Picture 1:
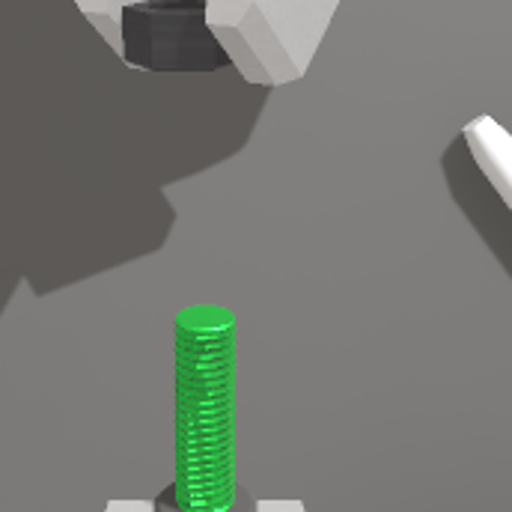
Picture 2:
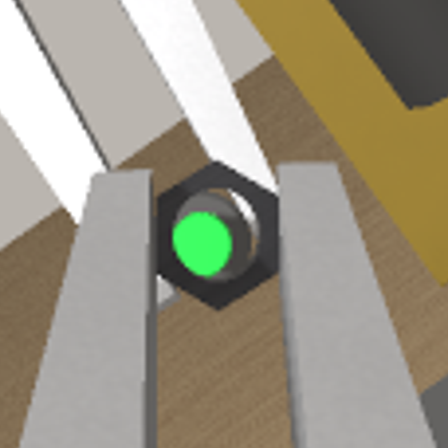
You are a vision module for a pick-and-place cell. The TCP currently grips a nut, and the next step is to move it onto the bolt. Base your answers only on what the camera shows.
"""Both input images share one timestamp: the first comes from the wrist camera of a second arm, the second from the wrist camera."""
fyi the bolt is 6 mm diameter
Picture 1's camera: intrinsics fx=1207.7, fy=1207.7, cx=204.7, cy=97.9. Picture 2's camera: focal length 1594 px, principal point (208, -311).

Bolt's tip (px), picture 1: (205, 316)
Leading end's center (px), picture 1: (185, 61)
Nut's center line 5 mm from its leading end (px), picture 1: (184, 6)
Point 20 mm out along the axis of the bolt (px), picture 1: (205, 113)
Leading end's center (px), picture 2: (215, 232)
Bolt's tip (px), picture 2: (201, 244)
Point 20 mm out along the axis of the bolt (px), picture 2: (198, 248)
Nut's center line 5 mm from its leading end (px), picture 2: (217, 234)
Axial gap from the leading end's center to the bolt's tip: 2.49 cm
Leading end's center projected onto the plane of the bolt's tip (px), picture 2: (215, 231)
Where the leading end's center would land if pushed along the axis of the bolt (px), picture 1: (186, 318)
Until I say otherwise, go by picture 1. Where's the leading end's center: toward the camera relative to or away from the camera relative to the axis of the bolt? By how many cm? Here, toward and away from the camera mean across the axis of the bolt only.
Toward, 0.03 cm
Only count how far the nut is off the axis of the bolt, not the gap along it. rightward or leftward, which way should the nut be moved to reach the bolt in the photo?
rightward
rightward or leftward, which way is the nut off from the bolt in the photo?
leftward
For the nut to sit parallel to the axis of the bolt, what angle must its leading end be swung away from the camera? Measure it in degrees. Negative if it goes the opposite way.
+2
